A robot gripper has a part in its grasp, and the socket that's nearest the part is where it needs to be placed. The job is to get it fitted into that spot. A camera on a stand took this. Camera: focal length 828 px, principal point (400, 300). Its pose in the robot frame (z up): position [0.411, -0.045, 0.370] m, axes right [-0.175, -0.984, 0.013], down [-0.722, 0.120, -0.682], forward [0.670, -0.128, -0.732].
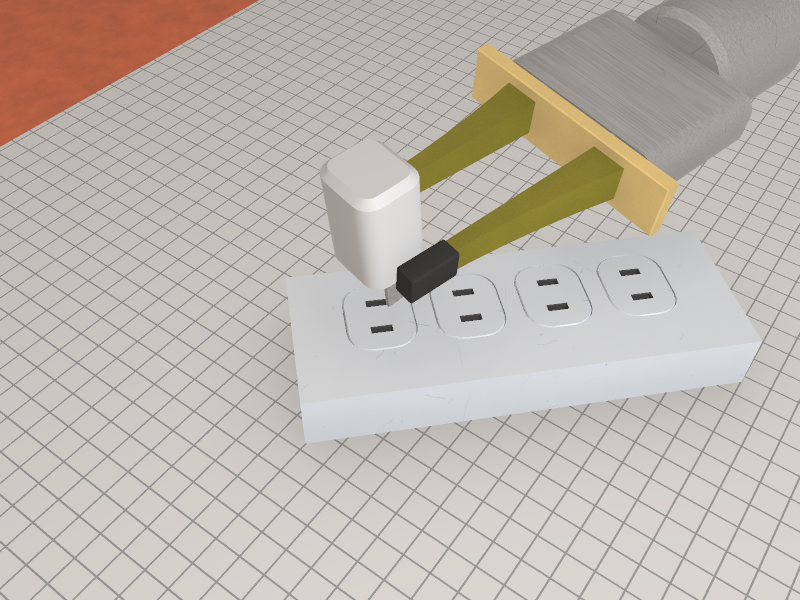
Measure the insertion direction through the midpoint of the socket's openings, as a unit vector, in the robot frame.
[0.00, 0.00, -1.00]
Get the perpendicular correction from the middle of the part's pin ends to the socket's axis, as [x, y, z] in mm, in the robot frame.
[-1.6, 1.8, 0.0]
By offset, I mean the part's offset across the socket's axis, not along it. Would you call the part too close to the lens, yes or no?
No
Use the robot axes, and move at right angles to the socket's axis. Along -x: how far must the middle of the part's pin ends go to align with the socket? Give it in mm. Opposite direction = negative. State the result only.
+1.6
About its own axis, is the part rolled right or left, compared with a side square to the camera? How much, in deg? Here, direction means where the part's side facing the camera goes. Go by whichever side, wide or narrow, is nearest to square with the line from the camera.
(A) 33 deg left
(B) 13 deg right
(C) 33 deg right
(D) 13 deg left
C
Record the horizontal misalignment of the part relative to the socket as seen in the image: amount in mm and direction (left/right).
1.5 mm right
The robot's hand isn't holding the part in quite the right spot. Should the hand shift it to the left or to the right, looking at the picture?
It should shift it to the left.
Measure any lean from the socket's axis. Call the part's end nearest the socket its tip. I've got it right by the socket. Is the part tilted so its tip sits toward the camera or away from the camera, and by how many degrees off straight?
Tip away from the camera, 6°
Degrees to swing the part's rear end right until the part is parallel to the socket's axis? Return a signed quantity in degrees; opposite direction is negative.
+4
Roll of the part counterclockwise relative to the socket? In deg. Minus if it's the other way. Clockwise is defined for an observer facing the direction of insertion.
+29
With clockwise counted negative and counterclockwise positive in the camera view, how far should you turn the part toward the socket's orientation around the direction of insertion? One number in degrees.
-29°
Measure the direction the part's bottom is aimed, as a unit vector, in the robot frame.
[0.09, -0.09, -0.99]
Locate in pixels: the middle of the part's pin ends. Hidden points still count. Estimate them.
(383, 290)
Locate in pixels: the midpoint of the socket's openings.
(379, 315)
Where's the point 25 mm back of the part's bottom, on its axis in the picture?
(377, 244)
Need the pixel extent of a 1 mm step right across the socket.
2.8
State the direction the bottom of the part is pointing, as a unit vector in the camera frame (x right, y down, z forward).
[0.06, 0.60, 0.80]
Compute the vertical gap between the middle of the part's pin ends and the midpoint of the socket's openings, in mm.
11.1
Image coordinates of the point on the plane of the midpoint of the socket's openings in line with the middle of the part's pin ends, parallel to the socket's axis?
(383, 312)
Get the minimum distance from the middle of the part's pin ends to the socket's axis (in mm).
2.4
